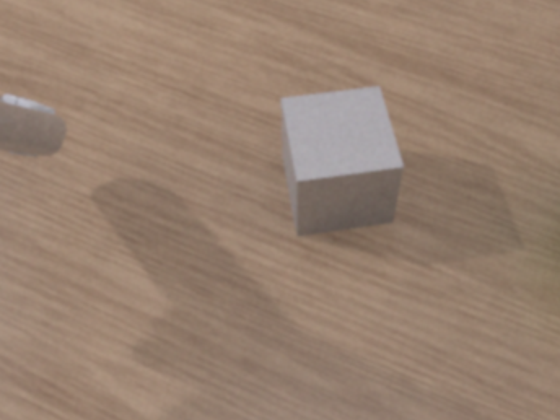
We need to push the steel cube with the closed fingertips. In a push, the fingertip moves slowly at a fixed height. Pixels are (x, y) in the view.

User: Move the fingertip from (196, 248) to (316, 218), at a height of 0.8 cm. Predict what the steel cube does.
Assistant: It slides, and turns counterclockwise by about 25° (seen from above).
